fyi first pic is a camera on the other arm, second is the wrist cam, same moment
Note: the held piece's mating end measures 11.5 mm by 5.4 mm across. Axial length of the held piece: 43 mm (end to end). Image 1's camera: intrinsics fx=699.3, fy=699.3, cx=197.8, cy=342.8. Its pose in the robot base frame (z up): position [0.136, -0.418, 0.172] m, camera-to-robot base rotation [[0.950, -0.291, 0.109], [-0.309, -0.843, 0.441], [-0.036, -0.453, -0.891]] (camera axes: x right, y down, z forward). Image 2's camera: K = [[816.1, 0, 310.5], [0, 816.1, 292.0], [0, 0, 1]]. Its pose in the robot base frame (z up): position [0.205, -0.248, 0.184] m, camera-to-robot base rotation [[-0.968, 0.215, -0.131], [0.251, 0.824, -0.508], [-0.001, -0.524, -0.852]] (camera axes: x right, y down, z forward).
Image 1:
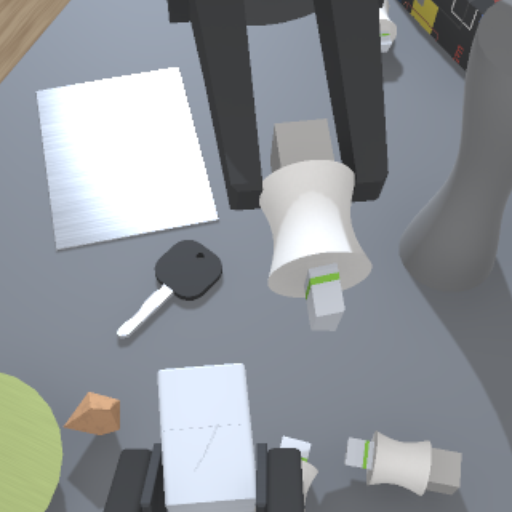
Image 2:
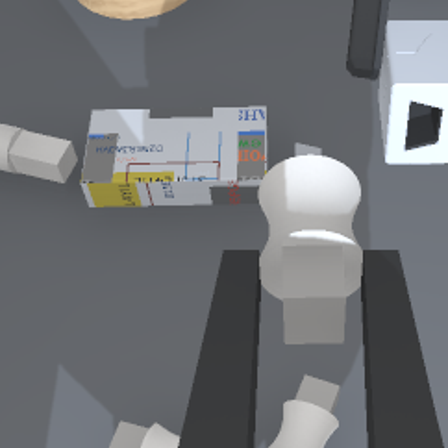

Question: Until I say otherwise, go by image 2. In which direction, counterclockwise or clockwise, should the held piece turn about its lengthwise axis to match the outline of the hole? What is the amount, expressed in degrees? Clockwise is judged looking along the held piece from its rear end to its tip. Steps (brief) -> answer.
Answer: Across its tip, its midline runs from (296, 162) to (320, 162)
Matched to the hole, that would run from (296, 162) to (320, 162)
So it's rolled about 0°
=> 0°
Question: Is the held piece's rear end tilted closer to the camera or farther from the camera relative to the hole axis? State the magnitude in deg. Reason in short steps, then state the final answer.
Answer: Tip at (308, 162)
30 mm back along its center line: (312, 267)
If it were straight, that would be at (310, 268)
The difference has a component of 0.7 px closer to the camera
At about 3.43 px/mm, that's 0.7 / 3.43 = 0.2 mm
Its rear end leans asin(0.2 / 30) = 0° that way
=> 0°
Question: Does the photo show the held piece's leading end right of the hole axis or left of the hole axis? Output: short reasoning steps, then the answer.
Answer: Tip at (308, 162), hole at (423, 126)
Gap along the axis ≈ 10.7 mm
Pushed straight in, it lands at (307, 130)
Its miss has a component of 115.8 px left
Scale that way ≈ 4.5 px/mm
Offset = 115.8 / 4.5 = 25.7 mm
=> left
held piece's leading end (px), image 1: (326, 322)
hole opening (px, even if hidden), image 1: (202, 383)
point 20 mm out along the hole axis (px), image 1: (194, 289)
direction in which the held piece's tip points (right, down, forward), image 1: [0.09, 0.94, -0.33]
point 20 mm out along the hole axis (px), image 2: (433, 189)
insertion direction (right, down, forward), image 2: [-0.01, -0.78, 0.63]
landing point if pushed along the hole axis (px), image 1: (334, 373)
